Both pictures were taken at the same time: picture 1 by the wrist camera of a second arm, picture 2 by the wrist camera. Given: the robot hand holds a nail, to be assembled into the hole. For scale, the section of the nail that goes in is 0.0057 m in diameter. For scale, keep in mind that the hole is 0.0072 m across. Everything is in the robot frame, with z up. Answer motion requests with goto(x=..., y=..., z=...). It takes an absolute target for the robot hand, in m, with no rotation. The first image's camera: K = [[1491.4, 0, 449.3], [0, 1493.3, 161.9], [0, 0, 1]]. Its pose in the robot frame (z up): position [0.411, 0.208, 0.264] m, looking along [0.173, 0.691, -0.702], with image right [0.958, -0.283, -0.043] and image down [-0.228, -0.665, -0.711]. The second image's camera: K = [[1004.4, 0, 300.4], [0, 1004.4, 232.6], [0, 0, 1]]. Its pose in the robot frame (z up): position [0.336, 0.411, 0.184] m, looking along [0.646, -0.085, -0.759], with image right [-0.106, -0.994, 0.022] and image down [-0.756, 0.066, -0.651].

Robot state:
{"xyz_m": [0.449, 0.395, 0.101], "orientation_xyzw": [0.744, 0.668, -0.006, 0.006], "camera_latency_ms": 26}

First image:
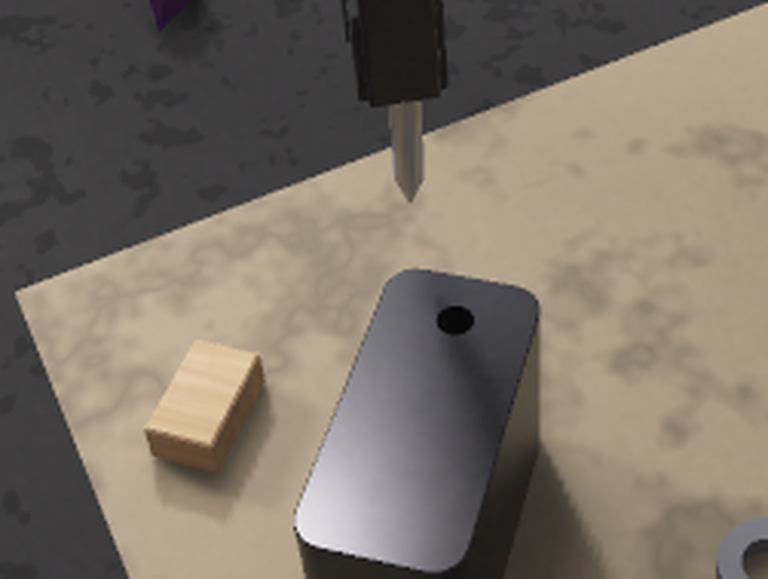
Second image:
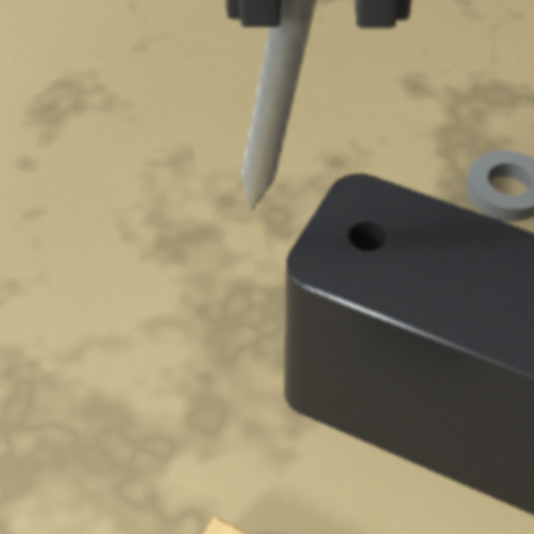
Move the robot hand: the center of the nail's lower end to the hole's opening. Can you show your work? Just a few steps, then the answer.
Now at [0.449, 0.395, 0.101]
Move by [0.002, -0.021, -0.012]
x: 0.449 + 0.002 = 0.451
y: 0.395 - 0.021 = 0.374
z: 0.101 - 0.012 = 0.089
Answer: goto(x=0.451, y=0.374, z=0.089)

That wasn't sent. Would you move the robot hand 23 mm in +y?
goto(x=0.449, y=0.418, z=0.101)

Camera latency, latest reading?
26 ms
